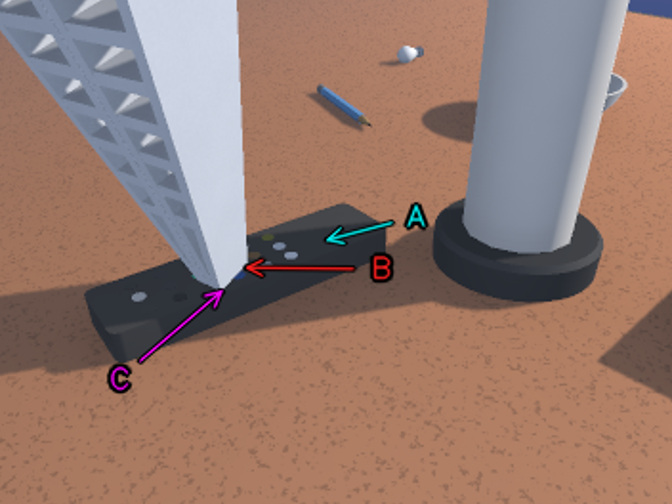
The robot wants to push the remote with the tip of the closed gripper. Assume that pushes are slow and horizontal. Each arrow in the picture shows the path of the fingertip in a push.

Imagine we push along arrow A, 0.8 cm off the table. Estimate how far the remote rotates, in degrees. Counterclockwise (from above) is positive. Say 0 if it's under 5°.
0
